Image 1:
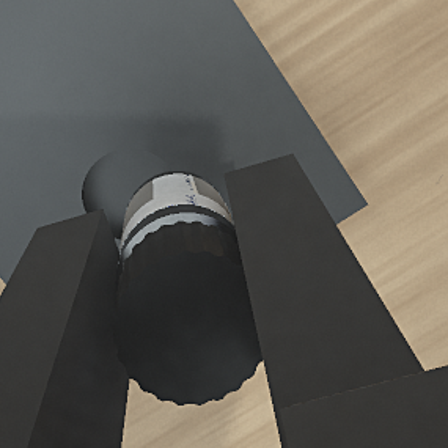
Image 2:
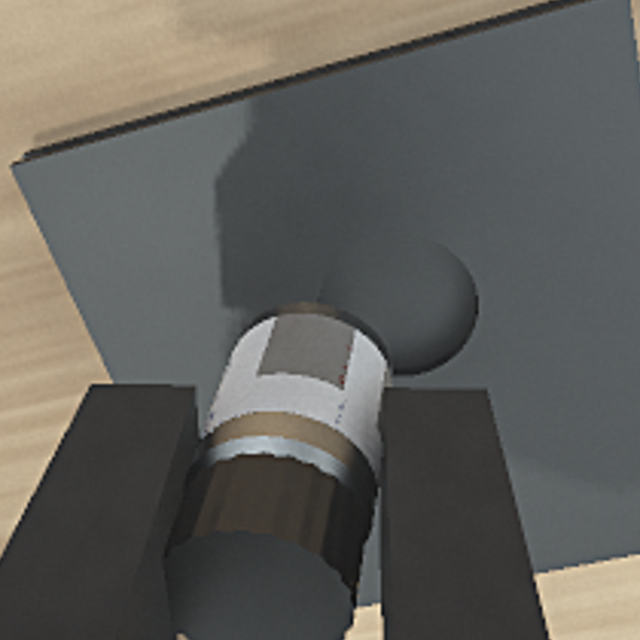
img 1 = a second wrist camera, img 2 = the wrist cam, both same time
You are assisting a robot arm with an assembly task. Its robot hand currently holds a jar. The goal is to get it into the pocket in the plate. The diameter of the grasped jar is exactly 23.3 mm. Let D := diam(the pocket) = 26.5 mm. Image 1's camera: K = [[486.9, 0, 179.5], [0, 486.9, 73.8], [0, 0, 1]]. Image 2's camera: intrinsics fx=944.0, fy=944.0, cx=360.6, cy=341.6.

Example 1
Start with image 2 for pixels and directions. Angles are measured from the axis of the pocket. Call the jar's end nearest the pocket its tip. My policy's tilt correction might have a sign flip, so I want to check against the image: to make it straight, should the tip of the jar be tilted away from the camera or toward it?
The tip should be tilted away from the camera.

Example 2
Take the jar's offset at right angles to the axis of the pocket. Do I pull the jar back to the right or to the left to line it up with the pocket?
right

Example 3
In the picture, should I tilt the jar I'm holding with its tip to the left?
Yes

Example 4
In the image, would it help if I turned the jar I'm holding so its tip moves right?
No

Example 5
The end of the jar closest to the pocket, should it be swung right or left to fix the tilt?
It should be swung left.
